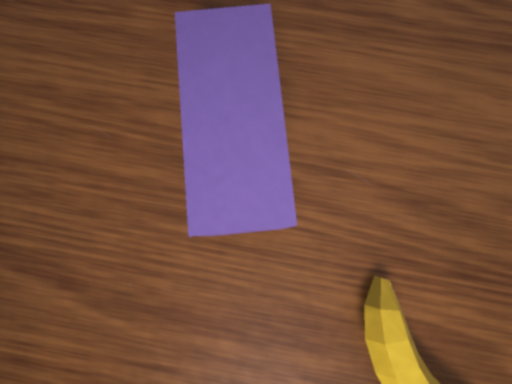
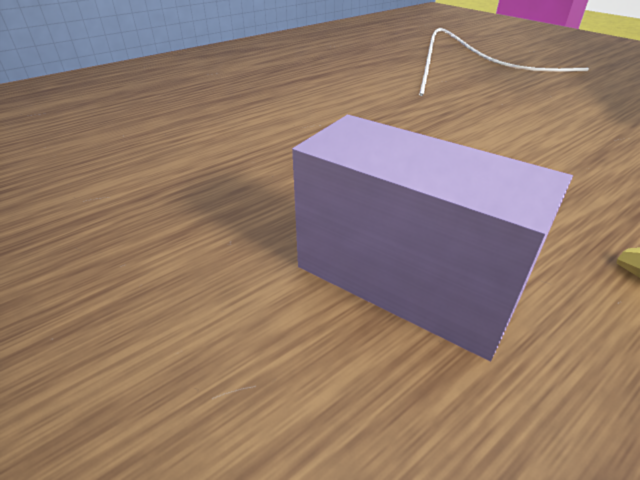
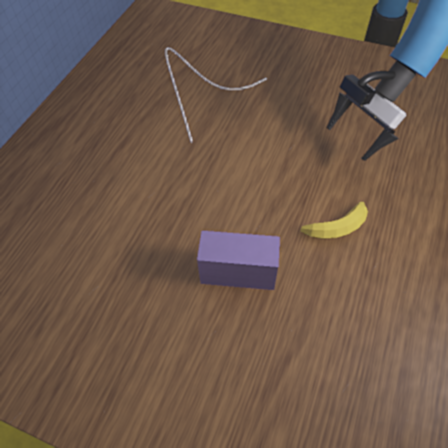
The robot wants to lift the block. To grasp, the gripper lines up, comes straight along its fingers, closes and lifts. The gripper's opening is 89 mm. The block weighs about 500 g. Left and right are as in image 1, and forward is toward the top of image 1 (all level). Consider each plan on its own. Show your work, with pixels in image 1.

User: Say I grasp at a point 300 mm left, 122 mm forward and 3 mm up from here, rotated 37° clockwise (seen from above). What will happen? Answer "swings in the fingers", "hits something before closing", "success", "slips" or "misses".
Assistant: Open fingertips: (100, 184) and (258, 161)
Their height above the table: 68 mm
Way in: a finger hits the block at (264, 187).
Answer: hits something before closing

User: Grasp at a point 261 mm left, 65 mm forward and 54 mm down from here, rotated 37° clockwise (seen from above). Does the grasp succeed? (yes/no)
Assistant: Open fingertips: (191, 276) and (311, 257)
Their height above the table: 12 mm
Way in: clear.
Between the pads: nothing. They close 28 mm to the side of it.
Answer: no
